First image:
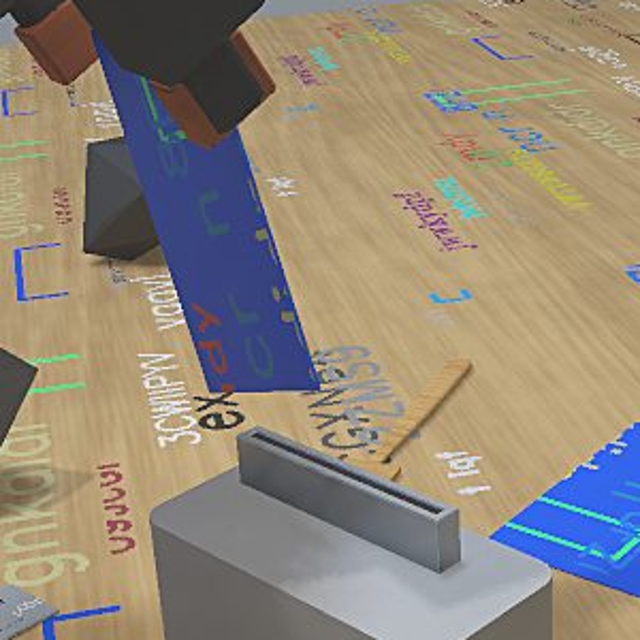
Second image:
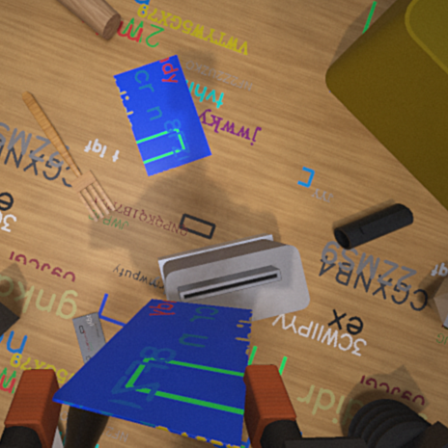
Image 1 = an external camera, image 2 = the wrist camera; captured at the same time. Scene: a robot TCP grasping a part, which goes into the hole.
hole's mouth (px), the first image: (341, 469)
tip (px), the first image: (261, 391)
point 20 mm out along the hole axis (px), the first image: (335, 383)
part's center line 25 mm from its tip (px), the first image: (225, 281)
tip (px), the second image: (199, 304)
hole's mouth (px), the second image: (230, 286)
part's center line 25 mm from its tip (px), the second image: (188, 324)
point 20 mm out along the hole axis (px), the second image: (241, 296)
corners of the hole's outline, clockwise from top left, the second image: (184, 295), (276, 273), (277, 277), (185, 298)
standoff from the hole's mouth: 12.5 mm
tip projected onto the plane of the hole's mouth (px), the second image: (195, 297)
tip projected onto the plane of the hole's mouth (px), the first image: (266, 443)
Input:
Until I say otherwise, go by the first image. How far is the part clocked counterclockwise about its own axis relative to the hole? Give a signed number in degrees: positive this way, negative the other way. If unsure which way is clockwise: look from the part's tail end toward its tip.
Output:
-12
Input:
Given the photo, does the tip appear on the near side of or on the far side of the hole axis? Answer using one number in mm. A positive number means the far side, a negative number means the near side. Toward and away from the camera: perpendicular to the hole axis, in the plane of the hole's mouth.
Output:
+14.8
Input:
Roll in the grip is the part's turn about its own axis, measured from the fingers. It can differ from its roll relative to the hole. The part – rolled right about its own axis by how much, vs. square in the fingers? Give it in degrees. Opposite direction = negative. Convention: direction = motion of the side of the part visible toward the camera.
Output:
+1
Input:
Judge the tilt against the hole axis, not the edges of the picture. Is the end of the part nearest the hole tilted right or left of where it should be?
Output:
right
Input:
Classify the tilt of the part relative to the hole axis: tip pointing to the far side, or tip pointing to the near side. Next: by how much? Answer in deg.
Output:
17° to the near side
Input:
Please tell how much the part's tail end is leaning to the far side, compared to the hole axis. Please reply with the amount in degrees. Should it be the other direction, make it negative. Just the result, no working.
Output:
+17
